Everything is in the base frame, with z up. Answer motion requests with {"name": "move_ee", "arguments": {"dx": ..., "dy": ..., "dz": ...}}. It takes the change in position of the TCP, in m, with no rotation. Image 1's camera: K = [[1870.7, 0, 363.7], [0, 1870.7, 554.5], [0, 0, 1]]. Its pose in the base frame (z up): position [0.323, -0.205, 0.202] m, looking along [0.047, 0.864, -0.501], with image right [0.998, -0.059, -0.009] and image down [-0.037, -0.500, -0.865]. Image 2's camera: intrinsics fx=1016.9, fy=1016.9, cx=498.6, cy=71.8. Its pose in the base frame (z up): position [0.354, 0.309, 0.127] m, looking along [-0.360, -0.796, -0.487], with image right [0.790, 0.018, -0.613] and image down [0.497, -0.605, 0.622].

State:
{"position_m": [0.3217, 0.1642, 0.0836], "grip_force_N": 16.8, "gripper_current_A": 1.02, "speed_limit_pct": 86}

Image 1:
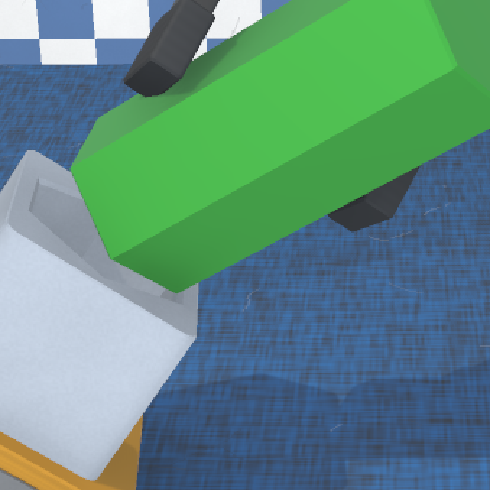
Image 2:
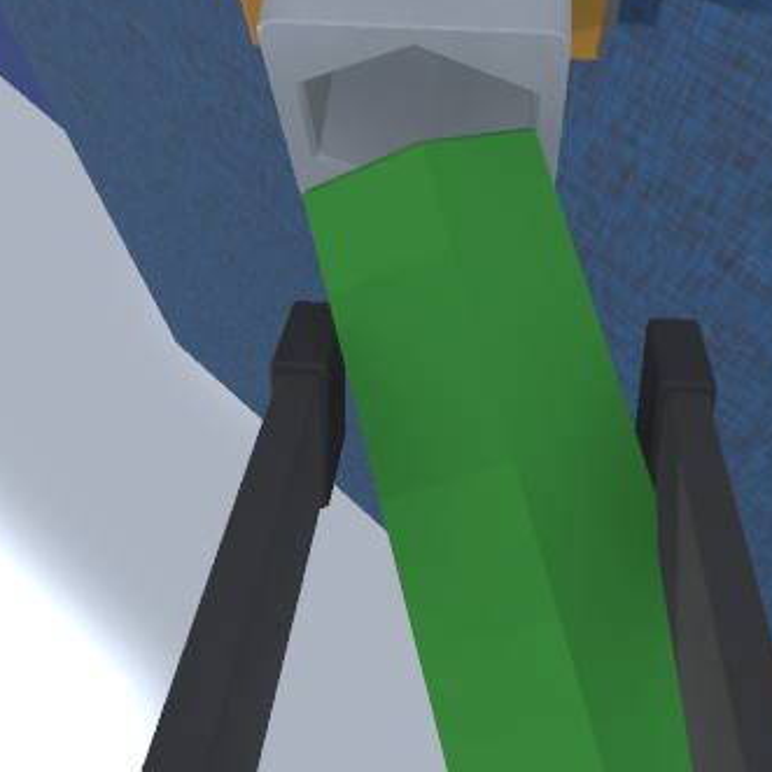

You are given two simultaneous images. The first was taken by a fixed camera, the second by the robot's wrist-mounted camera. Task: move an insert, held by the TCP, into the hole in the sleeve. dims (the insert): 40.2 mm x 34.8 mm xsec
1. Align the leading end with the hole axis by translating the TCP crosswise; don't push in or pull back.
{"name": "move_ee", "arguments": {"dx": -0.0006, "dy": -0.0007, "dz": 0.0004}}
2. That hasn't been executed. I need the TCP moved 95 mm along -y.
{"name": "move_ee", "arguments": {"dx": 0.0000, "dy": -0.0950, "dz": 0.0000}}
